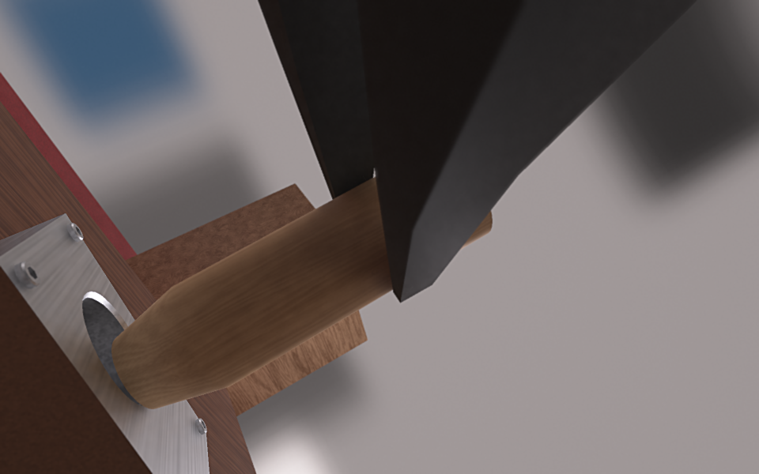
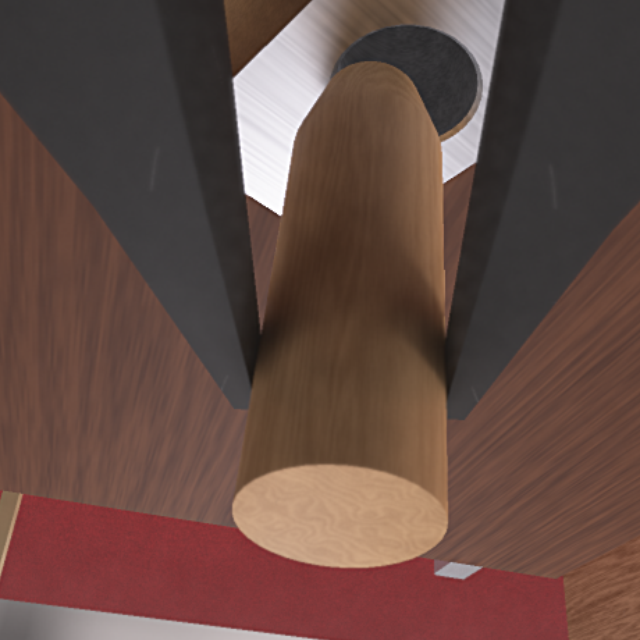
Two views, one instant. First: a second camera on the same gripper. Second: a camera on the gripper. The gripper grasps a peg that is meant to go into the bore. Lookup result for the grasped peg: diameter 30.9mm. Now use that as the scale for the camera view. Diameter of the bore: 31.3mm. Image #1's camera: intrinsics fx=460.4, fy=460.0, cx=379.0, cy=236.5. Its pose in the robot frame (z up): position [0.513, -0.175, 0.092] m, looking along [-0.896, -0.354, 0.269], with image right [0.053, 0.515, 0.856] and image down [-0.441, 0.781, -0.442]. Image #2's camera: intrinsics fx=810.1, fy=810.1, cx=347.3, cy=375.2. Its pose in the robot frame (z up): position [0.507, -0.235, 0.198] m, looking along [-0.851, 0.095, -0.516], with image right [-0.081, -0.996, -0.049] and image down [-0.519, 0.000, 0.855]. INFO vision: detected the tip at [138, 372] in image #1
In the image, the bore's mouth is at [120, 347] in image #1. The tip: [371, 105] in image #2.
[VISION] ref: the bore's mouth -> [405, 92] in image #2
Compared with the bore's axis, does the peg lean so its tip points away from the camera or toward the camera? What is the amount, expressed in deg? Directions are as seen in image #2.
7° away
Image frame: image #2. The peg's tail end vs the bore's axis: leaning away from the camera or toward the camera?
toward
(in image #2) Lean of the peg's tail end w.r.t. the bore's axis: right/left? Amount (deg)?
1° left
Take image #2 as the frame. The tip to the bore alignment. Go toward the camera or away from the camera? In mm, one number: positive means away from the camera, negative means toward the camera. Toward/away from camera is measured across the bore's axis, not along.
-2.6
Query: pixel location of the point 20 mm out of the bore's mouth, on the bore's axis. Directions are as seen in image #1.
[193, 311]
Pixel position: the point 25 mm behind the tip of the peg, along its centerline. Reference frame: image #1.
[224, 323]
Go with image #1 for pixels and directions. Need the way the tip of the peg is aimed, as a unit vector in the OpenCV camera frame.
[-0.86, 0.49, -0.16]
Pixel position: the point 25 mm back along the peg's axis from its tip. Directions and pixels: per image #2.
[365, 178]
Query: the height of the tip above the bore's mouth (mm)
1.4
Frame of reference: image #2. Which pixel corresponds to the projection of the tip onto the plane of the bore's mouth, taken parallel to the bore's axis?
[371, 101]
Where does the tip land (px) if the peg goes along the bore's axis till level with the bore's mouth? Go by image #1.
[132, 374]
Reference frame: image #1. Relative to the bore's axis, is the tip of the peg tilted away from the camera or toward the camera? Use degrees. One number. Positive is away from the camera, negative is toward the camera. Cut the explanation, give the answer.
6
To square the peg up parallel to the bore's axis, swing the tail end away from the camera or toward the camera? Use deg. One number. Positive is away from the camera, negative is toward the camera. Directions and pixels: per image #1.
6
